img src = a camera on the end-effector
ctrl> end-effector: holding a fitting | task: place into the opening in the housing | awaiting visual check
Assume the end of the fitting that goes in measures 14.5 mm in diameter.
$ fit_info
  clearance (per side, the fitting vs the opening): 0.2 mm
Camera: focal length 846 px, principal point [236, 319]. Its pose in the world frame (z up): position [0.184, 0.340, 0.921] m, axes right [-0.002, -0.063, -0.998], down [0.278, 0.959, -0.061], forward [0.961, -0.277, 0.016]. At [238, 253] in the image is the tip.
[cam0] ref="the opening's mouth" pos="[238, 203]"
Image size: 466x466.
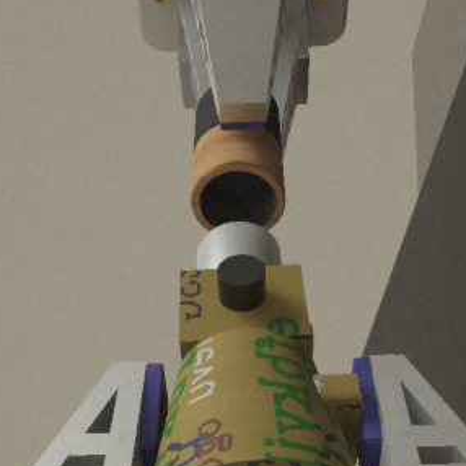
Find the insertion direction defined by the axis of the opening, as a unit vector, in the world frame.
[0.50, -0.86, 0.06]

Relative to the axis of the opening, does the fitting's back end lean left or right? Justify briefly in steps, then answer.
Tip at [238, 253]
30 mm back along its center line: [247, 382]
If it were straight, that would be at [239, 382]
The difference has a component of 8.0 px right
At about 6.77 px/mm, that's 8.0 / 6.77 = 1.2 mm
Its back end leans asin(1.2 / 30) = 2° that way, so its tip points left
So: right

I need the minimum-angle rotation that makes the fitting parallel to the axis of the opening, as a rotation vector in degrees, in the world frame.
[2, 1, 0]

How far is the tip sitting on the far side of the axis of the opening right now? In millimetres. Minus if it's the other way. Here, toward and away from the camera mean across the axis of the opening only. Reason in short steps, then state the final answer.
Tip at [238, 253], opening at [238, 203]
Gap along the axis ≈ 18.3 mm
Pushed straight in, it lands at [238, 192]
Its miss has a component of 11.2 px to the near side
Scale that way ≈ 4.32 px/mm
Offset = 11.2 / 4.32 = 2.6 mm
So: -2.6
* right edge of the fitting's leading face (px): [277, 252]
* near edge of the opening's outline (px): [237, 170]
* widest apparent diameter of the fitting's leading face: 79 px
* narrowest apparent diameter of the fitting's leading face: 61 px
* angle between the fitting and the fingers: 2 degrees
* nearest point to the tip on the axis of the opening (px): [238, 265]
